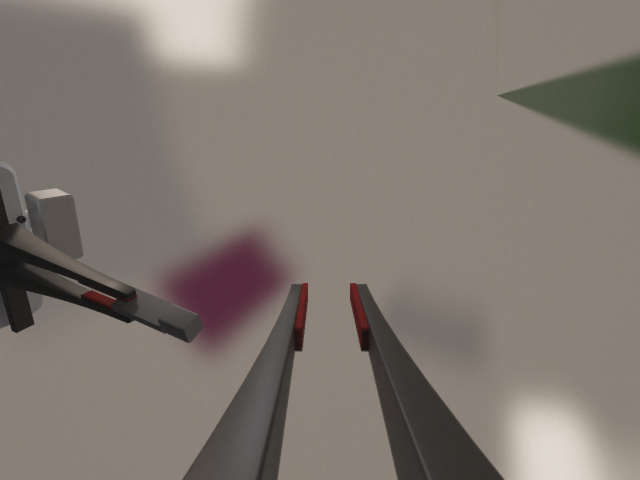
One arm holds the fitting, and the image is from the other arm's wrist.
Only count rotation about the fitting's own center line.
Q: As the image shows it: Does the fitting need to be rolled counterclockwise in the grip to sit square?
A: no
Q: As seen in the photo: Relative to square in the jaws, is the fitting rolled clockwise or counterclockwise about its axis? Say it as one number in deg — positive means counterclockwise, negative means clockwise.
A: 19.1
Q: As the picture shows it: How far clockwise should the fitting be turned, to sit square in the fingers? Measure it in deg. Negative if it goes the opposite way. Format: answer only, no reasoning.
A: 19.1
